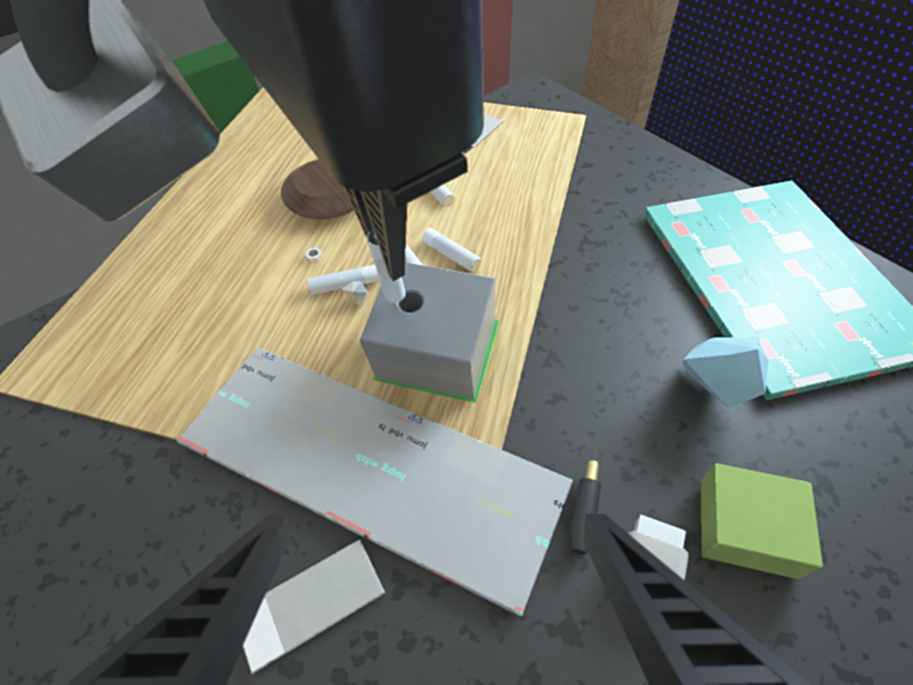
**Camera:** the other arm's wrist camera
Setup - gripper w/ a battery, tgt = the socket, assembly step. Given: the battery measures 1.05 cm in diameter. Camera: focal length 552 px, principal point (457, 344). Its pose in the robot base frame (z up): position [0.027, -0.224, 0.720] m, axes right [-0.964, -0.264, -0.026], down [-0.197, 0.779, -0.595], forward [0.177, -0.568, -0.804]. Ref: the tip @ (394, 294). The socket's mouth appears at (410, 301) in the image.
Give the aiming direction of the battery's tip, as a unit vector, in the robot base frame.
[0.00, -0.13, -0.99]

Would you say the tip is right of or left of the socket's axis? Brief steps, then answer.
Tip at (394, 294), socket at (410, 301)
Gap along the axis ≈ 6.5 mm
Pushed straight in, it lands at (397, 301)
Its miss has a component of 13.0 px left
Scale that way ≈ 1.97 px/mm
Offset = 13.0 / 1.97 = 6.6 mm
Final answer: Left

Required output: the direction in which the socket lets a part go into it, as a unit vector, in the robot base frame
[0.00, -0.13, -0.99]

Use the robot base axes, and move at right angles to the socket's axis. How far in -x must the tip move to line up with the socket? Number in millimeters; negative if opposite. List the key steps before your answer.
Move right ≈ 6.6 mm, along [-0.87, -0.49, 0.07]
Move away from the camera ≈ -1.8 mm, along [0.50, -0.86, 0.11]
x: 6.6 × -0.87 + -1.8 × 0.5 = -6.6 mm
Final answer: 6.6

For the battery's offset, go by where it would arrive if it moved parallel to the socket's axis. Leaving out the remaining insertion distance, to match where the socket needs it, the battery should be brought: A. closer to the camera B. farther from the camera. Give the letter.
A

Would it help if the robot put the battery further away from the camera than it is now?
No

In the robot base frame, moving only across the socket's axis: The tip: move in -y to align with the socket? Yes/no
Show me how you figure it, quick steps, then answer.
Move right ≈ 6.6 mm, along [-0.87, -0.49, 0.07]
Move away from the camera ≈ -1.8 mm, along [0.50, -0.86, 0.11]
y: 6.6 × -0.49 + -1.8 × -0.86 = -1.7 mm
Final answer: Yes

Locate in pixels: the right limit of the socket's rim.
(422, 298)

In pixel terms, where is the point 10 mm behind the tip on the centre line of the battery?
(391, 282)

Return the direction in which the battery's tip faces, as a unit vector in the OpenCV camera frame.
[0.06, 0.49, 0.87]

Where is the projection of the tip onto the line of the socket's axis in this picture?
(408, 294)

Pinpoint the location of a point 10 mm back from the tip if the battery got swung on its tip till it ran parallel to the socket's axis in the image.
(391, 282)

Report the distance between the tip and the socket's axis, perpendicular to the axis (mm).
6.9 mm
